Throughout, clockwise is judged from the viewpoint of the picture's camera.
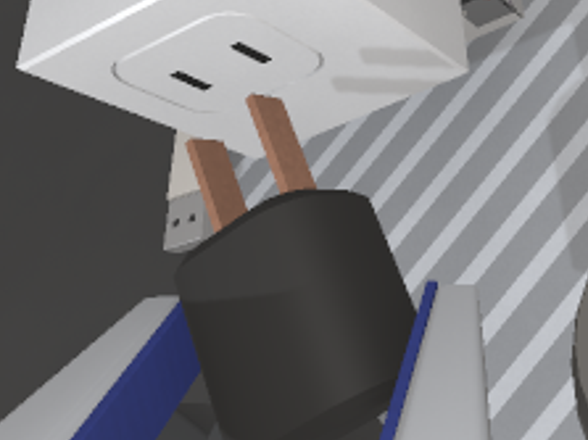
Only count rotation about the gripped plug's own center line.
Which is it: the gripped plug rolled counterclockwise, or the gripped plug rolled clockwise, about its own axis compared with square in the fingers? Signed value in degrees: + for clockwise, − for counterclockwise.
-22

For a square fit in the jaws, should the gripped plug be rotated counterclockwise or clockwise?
Clockwise
